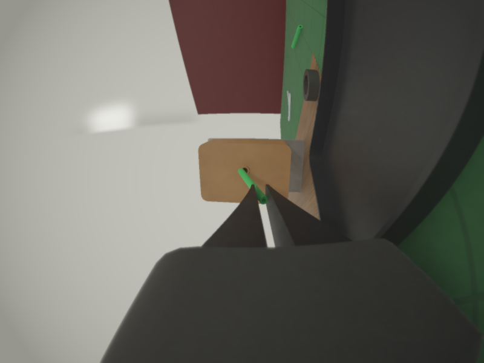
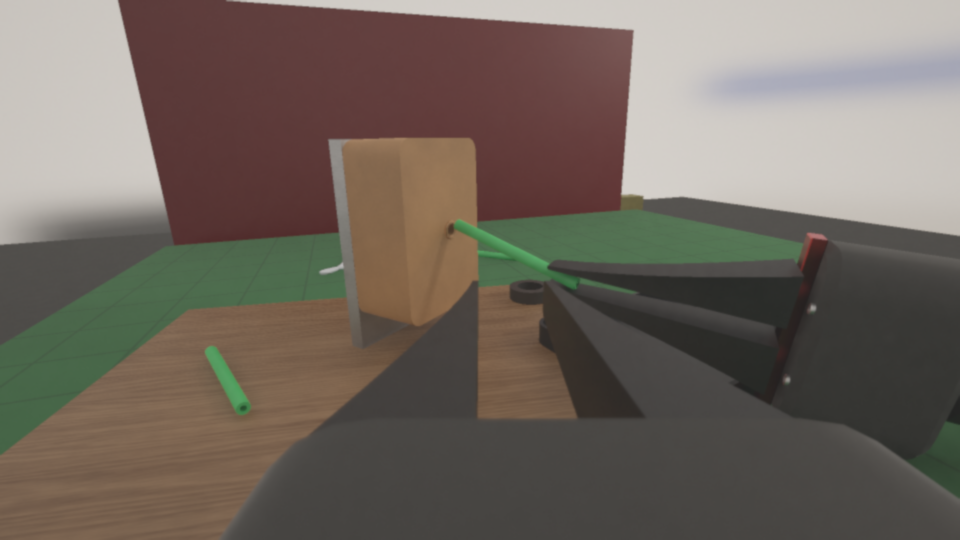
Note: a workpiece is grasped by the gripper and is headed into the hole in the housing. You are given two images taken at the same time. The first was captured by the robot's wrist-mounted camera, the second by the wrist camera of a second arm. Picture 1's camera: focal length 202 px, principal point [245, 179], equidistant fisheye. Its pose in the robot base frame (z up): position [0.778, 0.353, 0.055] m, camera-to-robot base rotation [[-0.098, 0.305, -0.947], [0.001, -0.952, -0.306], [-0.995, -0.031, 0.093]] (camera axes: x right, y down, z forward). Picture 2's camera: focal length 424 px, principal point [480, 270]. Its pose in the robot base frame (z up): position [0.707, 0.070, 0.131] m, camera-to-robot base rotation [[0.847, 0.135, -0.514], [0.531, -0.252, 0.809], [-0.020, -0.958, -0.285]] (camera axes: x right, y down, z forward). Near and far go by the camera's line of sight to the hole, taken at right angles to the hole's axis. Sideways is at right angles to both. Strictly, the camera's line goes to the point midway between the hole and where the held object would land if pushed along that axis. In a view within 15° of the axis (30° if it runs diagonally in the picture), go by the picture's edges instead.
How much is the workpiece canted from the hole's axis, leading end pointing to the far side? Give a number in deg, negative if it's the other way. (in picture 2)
-4
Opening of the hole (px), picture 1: [244, 171]
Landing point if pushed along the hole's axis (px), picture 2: [452, 223]
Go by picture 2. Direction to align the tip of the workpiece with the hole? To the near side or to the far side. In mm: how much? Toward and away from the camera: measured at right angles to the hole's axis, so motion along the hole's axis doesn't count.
Far side, 0.2 mm
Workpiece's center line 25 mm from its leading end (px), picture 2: [489, 240]
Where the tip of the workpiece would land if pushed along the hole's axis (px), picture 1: [241, 170]
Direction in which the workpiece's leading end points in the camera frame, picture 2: [-0.81, -0.44, 0.40]
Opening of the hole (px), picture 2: [451, 230]
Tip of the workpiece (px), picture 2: [457, 224]
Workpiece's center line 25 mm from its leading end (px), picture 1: [245, 177]
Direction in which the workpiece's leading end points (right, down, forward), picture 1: [-0.23, -0.30, 0.93]
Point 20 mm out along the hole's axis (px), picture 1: [242, 175]
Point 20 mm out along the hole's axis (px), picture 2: [478, 232]
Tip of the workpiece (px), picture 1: [241, 171]
